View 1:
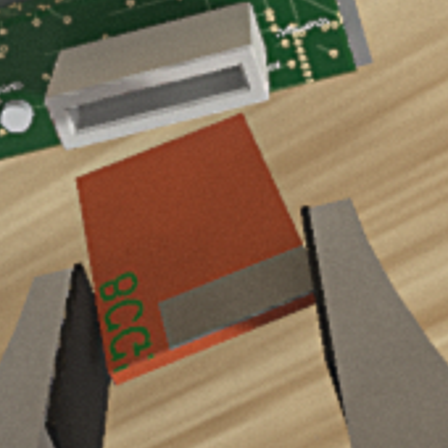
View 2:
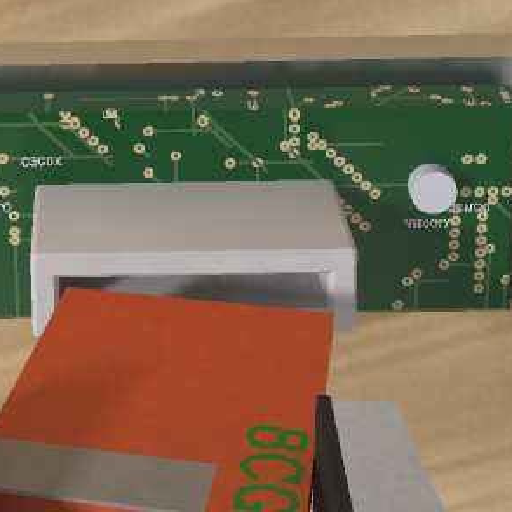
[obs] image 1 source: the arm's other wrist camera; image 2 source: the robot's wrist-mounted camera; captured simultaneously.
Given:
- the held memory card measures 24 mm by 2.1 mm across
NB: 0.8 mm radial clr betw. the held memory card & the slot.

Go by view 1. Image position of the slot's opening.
[155, 100]
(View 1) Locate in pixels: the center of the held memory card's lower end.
[161, 149]
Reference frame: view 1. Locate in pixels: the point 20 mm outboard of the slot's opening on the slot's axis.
[145, 188]
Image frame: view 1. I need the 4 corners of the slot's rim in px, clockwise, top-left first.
[66, 110], [239, 66], [247, 89], [75, 132]
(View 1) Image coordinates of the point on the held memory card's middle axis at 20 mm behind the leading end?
[194, 255]
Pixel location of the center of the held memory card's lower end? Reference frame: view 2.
[197, 309]
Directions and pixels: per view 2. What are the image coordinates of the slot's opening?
[194, 295]
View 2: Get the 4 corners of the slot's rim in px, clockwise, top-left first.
[58, 280], [329, 276], [328, 310], [59, 314]
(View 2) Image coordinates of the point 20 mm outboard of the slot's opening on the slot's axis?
[211, 431]
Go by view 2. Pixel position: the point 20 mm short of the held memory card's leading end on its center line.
[158, 428]
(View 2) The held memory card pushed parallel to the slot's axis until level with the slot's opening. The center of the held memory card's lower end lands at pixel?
[191, 265]
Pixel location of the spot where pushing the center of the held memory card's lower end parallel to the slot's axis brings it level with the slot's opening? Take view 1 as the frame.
[164, 119]
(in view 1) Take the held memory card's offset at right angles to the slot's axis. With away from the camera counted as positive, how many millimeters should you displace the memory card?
-2.9 mm
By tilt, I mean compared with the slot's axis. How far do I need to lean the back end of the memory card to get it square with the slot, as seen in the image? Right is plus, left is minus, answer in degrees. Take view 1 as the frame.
-14.3°
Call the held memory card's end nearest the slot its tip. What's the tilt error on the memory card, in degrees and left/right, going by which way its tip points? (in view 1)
14.3° left
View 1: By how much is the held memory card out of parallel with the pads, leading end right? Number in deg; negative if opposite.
-11.0
